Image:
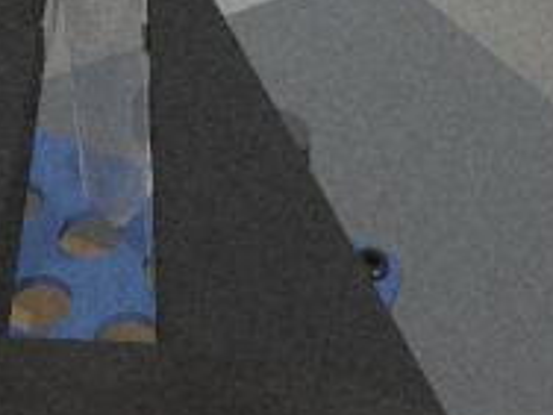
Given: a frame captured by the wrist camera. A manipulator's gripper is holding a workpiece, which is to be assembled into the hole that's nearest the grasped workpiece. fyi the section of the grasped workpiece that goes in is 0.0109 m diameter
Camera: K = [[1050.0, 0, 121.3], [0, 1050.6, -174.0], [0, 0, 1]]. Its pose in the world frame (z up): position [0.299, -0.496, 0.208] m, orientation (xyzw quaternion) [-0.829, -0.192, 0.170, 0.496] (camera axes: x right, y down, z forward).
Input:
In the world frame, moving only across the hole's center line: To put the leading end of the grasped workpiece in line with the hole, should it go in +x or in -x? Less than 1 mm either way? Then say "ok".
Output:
ok

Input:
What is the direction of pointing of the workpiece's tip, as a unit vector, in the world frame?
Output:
[-0.13, 0.14, -0.98]

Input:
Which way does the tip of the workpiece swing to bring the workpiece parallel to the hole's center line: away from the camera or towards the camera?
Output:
Towards

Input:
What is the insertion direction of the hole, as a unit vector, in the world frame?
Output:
[0.00, -0.08, -1.00]

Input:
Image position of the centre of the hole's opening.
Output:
(128, 341)

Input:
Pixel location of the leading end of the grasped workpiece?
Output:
(120, 219)

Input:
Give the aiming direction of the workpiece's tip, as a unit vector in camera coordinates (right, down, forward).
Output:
[0.05, 0.80, 0.60]

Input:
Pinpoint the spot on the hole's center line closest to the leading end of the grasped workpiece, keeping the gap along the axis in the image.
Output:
(119, 222)

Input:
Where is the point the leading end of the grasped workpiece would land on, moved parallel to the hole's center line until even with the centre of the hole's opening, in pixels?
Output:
(128, 338)

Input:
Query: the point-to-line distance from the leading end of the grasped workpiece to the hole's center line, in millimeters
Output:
0.5 mm
